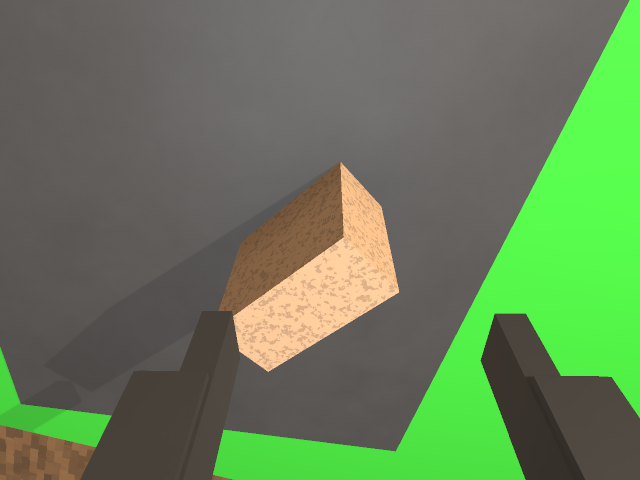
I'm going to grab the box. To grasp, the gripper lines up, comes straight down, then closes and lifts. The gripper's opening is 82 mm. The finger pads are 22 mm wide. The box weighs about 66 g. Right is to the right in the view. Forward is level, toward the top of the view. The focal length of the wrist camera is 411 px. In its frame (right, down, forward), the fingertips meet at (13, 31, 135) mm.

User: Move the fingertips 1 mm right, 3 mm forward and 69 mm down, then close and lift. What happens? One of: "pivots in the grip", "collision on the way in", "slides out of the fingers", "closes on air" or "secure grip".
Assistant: slides out of the fingers

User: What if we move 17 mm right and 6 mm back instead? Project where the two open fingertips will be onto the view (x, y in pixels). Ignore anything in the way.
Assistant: (287, 347) and (532, 349)

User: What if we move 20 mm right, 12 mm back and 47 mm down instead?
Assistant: (304, 274) and (492, 275)

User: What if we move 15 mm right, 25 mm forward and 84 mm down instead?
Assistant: (296, 163) and (474, 163)

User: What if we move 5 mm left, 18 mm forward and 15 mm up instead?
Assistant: (200, 326) and (498, 329)

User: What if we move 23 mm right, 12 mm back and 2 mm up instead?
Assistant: (305, 364) and (547, 367)

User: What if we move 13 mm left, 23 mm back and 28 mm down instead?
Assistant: (224, 323) and (420, 325)

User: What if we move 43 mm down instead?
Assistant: (256, 257) and (453, 258)

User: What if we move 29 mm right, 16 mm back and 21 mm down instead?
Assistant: (325, 323) and (535, 325)
